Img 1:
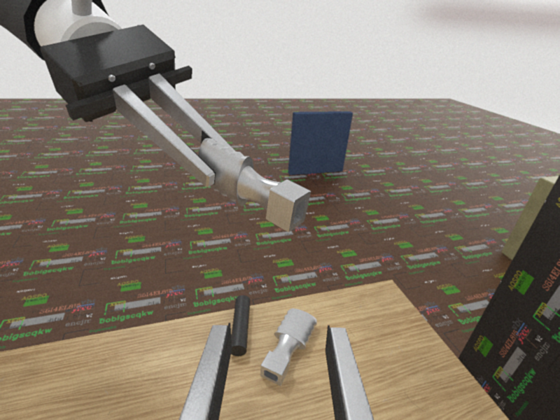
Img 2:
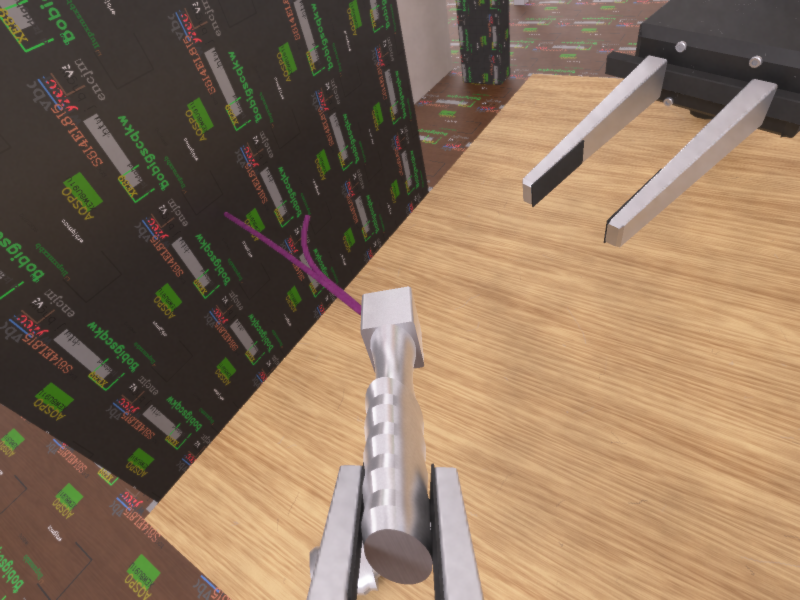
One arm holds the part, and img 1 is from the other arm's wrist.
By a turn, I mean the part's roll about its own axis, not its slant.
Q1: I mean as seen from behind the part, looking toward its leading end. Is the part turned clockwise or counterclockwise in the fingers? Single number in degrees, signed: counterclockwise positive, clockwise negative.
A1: 12
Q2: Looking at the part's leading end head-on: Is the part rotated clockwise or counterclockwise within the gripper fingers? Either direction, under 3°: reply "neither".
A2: Clockwise
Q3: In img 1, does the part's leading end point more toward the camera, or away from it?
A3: Toward
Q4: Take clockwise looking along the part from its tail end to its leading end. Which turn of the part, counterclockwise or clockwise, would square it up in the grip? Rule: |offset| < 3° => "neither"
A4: Clockwise
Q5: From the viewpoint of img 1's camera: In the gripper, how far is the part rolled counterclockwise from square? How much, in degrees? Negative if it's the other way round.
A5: -12
